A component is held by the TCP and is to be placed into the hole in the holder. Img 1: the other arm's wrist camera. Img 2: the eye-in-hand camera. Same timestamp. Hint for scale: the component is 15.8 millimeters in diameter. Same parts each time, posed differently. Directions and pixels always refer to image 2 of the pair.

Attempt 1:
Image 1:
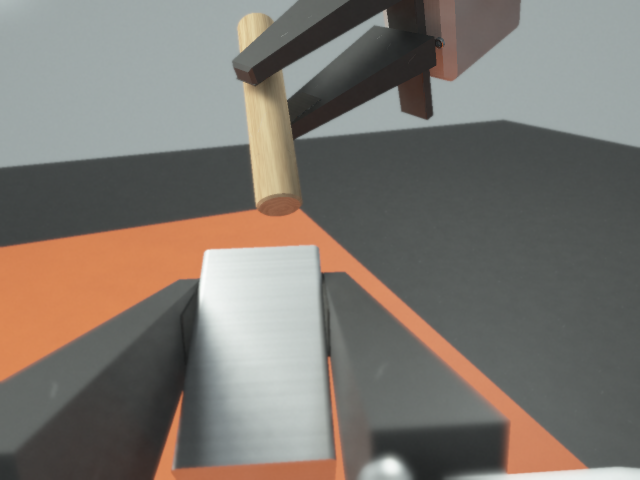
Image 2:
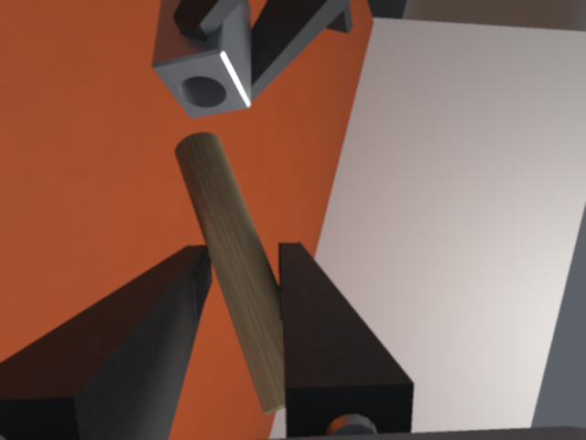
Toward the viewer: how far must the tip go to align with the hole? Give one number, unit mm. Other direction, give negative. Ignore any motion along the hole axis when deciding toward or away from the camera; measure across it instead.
-6

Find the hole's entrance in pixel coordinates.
(203, 92)

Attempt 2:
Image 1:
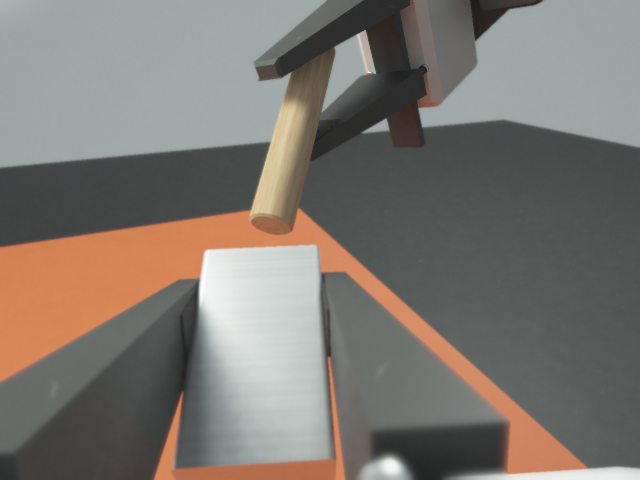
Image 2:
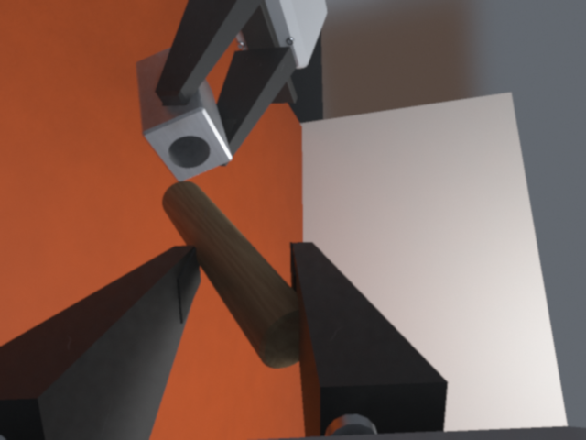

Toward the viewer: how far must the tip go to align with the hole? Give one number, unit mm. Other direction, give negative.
0

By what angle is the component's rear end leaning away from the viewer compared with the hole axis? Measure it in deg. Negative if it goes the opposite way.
-20

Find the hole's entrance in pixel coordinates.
(189, 152)

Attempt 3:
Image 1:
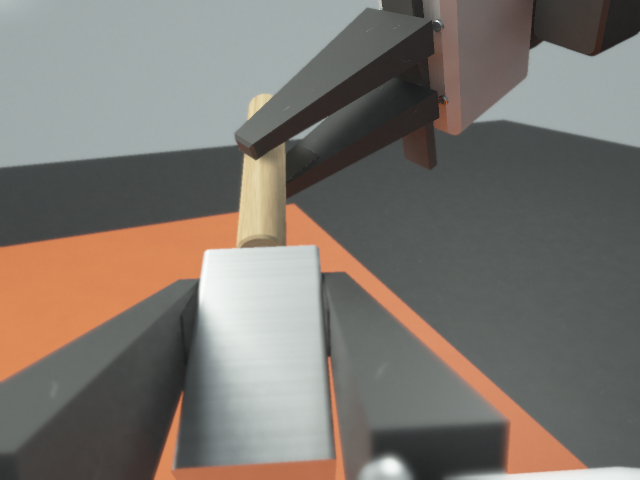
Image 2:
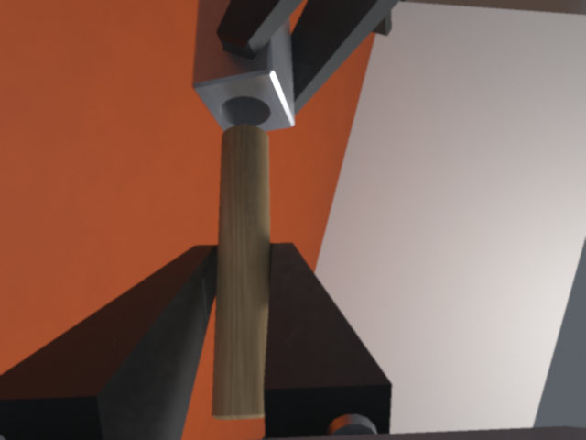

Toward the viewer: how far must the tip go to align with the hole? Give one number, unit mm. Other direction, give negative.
0

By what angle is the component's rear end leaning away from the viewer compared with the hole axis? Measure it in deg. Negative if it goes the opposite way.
0

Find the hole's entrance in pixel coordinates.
(245, 112)

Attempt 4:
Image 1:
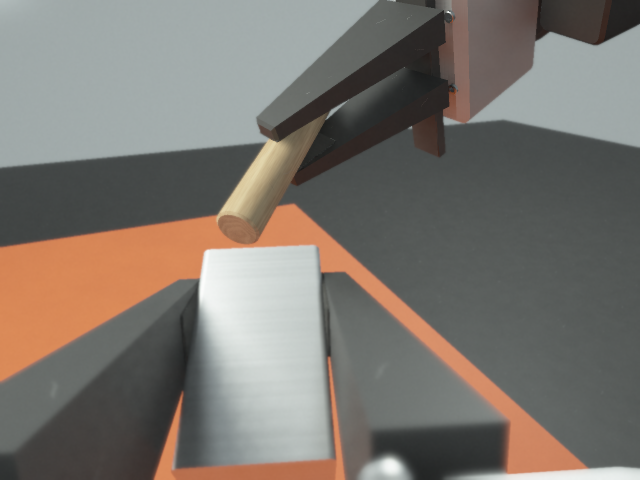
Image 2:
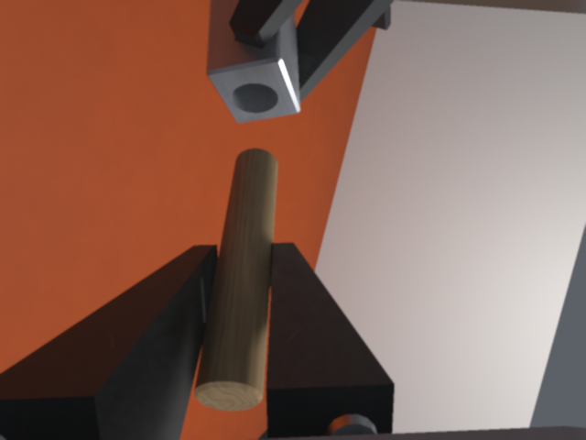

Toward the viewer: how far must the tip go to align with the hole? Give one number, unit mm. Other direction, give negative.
9

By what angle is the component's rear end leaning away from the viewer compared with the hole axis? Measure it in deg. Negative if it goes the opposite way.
-22

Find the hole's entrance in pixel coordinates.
(254, 98)

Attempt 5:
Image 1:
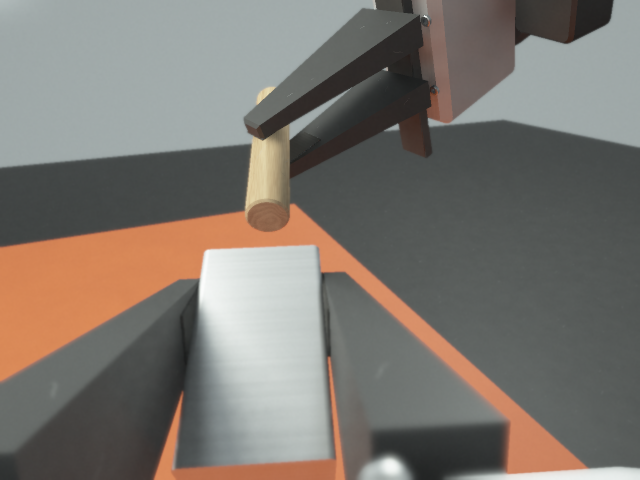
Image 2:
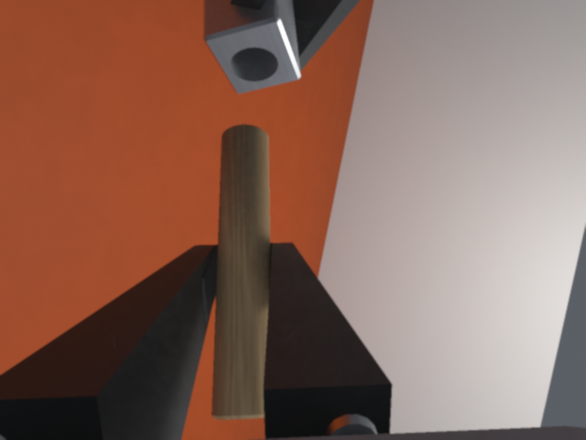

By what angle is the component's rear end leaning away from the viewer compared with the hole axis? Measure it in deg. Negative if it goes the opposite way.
0

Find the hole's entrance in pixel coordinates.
(254, 65)
